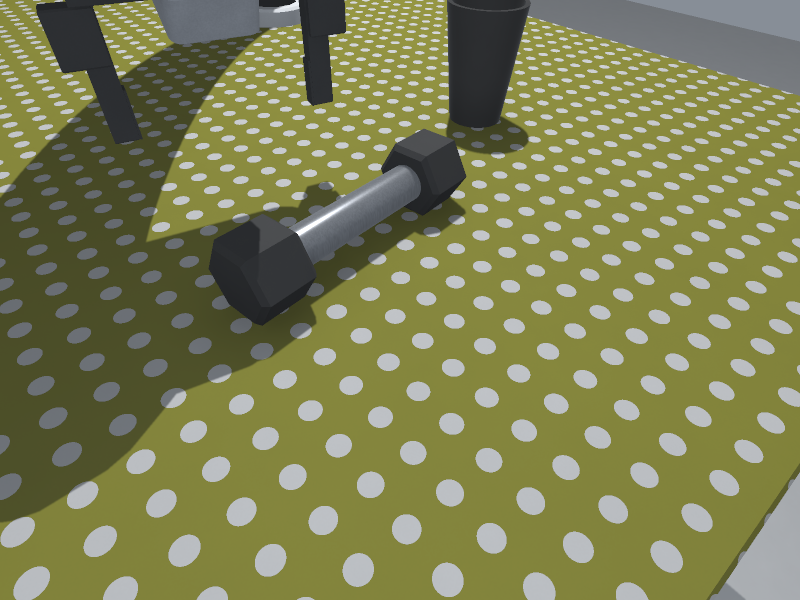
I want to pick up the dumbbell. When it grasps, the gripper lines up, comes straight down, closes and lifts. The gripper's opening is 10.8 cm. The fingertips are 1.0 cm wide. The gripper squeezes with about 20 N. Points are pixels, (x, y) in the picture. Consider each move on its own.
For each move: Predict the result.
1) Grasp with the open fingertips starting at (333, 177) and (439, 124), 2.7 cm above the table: The fingers miss it, and close on air.
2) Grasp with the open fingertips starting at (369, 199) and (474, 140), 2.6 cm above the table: A finger hits the dumbbell on the way in.
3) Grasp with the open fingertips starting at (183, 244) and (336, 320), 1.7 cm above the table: It swings in the fingers, since they grip too far from its center of mass.
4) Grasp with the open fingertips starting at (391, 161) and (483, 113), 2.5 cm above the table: A finger hits the cup on the way in.
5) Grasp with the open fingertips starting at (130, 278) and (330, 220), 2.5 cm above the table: A finger hits the dumbbell on the way in.
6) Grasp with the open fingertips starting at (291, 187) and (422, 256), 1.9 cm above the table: It's held firmly, and lifts cleanly.
